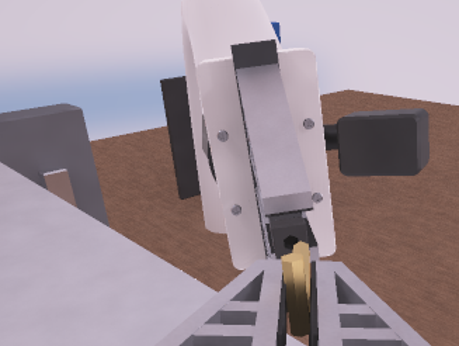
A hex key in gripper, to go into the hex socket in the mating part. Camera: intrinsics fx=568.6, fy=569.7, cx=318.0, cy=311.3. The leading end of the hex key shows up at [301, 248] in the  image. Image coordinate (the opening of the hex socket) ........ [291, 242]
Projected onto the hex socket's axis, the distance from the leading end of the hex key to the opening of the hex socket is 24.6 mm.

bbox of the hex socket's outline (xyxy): [283, 235, 298, 250]
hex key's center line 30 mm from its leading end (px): [300, 303]
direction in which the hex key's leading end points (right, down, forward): [-0.02, -0.47, 0.88]
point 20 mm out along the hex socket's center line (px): [298, 267]
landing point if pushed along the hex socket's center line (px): [291, 220]
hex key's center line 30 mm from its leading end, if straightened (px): [318, 298]
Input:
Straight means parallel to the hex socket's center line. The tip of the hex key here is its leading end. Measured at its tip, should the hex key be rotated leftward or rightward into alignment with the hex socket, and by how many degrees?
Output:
Leftward, 7.2°
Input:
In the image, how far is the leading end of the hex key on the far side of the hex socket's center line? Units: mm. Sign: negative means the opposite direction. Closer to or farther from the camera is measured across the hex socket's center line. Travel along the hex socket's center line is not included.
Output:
-6
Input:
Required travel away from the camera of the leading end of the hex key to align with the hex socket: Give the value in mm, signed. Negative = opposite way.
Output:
6
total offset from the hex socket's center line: 7 mm
